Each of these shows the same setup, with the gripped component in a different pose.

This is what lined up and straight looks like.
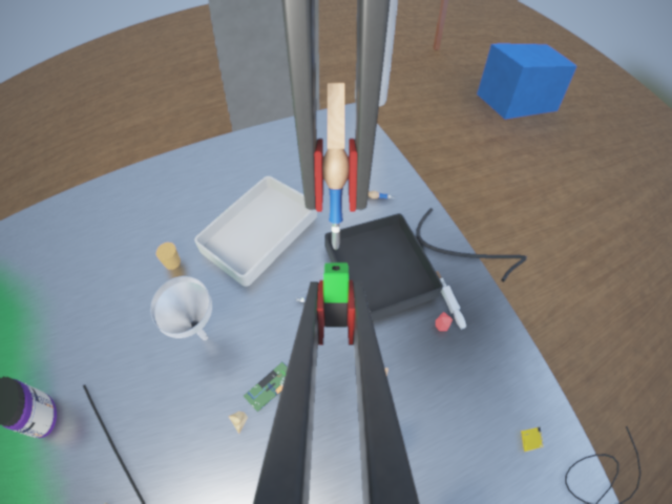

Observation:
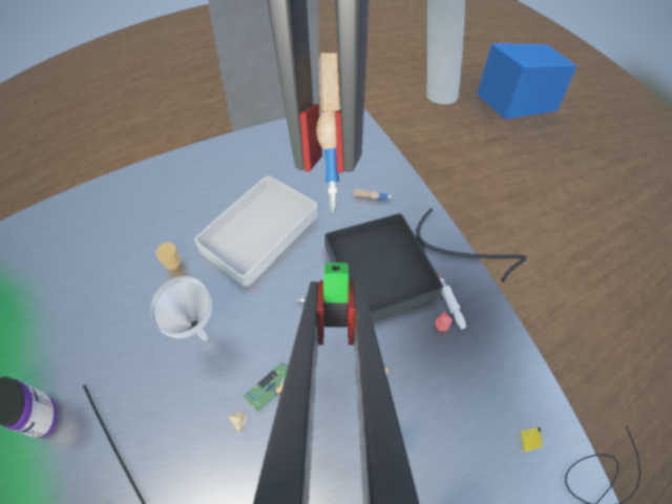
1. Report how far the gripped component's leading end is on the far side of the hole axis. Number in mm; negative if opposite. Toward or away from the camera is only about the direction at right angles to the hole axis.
3

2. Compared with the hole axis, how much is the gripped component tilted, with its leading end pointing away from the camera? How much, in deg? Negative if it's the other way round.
-11.2

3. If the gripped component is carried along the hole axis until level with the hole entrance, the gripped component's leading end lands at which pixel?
[333, 264]

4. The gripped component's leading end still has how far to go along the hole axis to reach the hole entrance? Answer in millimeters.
22 mm

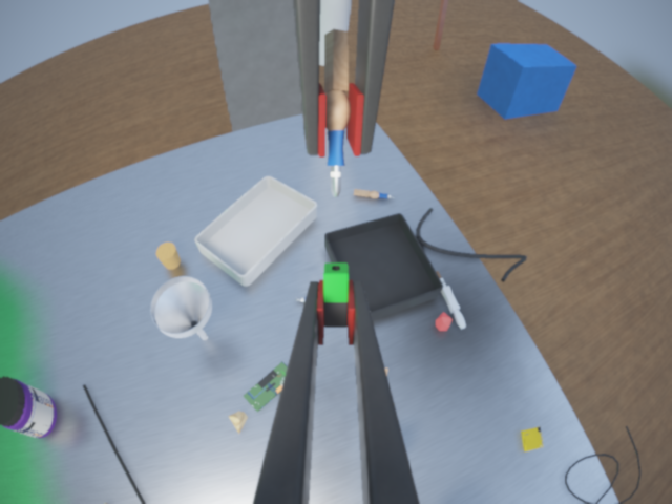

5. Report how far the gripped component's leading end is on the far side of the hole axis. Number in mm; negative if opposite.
-2

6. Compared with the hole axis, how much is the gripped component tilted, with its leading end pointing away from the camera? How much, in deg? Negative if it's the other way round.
-6.9

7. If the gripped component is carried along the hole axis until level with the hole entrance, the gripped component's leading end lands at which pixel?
[335, 269]

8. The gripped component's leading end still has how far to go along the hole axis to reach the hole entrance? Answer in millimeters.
29 mm

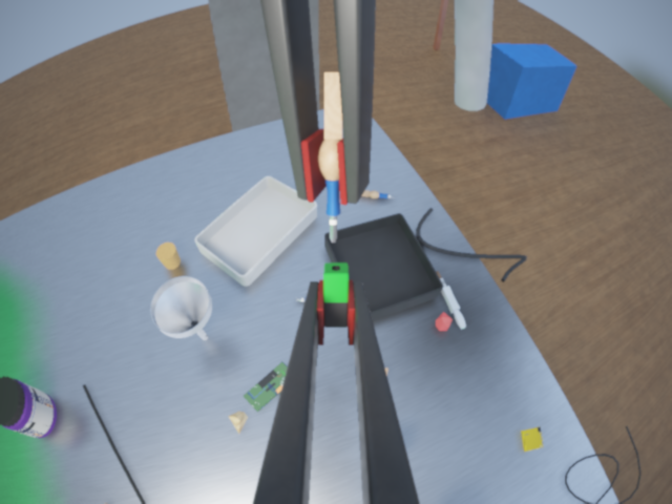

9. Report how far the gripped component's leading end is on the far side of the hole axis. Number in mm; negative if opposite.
-3

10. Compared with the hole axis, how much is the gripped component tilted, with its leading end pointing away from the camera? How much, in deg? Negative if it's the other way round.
0.0

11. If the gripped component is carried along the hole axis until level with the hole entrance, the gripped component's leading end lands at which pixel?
[333, 270]

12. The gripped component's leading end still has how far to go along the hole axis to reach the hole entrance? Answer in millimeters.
12 mm

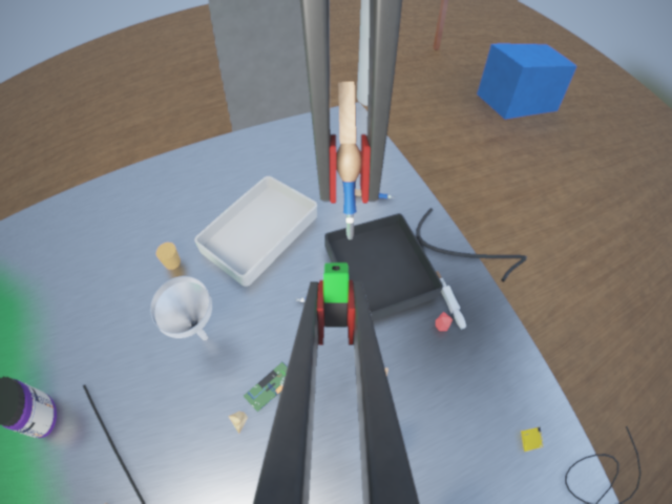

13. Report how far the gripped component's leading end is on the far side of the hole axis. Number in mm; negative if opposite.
8

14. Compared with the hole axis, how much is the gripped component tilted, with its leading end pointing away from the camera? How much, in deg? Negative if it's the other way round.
-0.8

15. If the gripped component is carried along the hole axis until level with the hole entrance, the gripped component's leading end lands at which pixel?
[350, 260]

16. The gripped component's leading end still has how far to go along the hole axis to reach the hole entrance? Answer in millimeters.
9 mm
